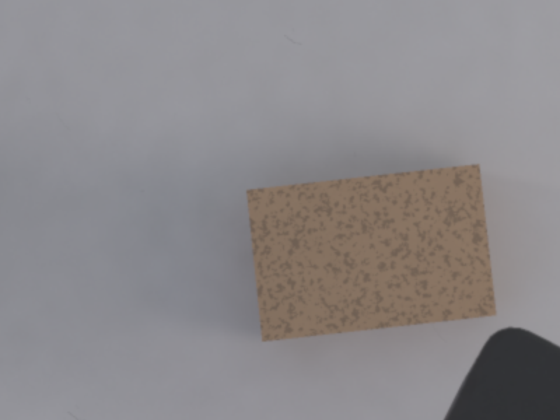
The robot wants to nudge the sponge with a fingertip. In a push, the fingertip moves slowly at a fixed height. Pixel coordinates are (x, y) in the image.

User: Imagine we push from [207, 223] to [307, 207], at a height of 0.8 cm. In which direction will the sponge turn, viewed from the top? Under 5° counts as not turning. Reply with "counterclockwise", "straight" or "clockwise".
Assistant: clockwise
